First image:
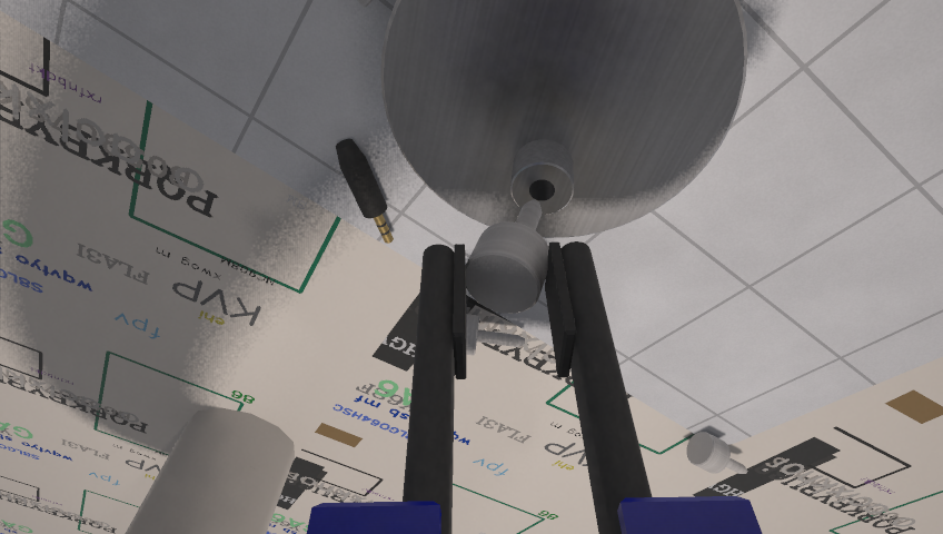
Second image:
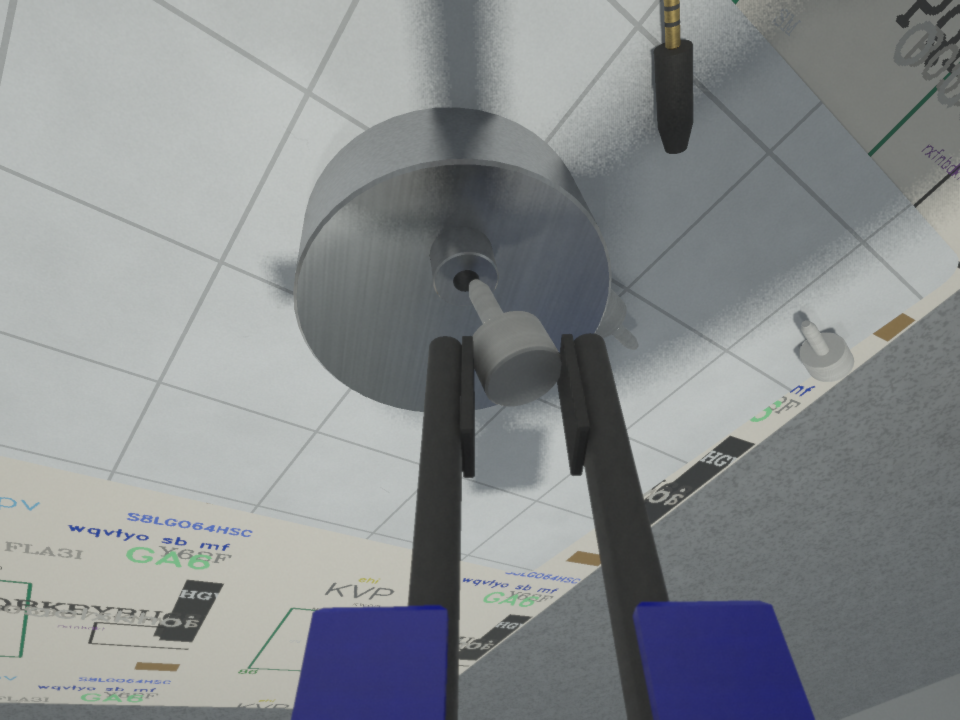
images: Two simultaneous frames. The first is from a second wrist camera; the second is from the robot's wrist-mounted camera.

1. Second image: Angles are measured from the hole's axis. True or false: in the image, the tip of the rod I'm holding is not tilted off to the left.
False
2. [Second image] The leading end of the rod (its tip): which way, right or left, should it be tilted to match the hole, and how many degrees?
Right, 11°
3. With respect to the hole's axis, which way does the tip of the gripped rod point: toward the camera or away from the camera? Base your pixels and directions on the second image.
Toward
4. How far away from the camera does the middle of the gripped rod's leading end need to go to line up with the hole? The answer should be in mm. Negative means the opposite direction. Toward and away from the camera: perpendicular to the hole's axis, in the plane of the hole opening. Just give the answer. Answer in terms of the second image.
1.4
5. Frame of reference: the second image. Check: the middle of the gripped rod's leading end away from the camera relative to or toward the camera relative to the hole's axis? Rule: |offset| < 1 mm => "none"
Toward
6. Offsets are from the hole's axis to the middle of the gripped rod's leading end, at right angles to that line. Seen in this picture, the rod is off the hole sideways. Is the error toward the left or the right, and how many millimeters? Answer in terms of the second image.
Toward the right, 1.8 mm
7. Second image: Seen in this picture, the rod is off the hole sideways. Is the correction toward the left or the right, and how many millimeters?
Toward the left, 1.8 mm
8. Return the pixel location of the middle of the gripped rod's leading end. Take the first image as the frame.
[534, 204]
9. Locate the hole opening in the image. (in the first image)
[541, 190]
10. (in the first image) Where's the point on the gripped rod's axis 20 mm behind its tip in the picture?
[513, 253]
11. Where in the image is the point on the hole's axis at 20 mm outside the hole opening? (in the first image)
[540, 241]
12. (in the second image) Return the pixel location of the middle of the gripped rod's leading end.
[475, 284]
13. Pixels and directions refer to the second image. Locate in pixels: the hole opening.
[466, 281]
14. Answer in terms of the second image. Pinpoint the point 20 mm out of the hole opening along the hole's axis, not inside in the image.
[477, 337]
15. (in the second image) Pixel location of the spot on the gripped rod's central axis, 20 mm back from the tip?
[506, 342]
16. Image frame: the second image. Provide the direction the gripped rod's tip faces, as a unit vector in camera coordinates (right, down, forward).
[-0.32, -0.68, 0.66]
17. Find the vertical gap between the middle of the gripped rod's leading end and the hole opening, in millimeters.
3.8
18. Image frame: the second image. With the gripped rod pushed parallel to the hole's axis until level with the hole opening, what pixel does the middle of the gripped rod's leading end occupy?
[473, 274]
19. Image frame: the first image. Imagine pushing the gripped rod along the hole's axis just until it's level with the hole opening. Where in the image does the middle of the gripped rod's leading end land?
[534, 195]
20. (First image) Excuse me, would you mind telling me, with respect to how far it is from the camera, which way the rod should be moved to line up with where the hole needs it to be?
Nearer the camera
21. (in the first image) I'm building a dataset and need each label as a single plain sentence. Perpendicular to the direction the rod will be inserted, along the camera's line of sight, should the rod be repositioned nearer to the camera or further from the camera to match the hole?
It should be repositioned nearer to the camera.
